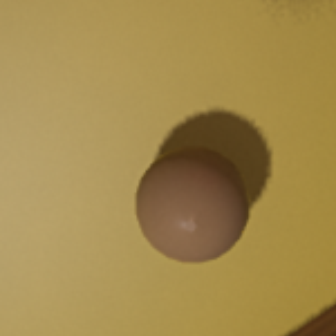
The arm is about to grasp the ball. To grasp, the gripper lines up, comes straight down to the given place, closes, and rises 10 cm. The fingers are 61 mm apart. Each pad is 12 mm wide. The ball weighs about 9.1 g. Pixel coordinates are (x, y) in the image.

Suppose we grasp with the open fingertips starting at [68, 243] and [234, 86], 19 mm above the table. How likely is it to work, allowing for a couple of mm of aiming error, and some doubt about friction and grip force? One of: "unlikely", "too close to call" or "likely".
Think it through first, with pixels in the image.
Way in: clear.
The fingers overlap it by 8 mm from their tips.
They meet a corner or a slope.
That's too steep for friction to hold.
Answer: unlikely
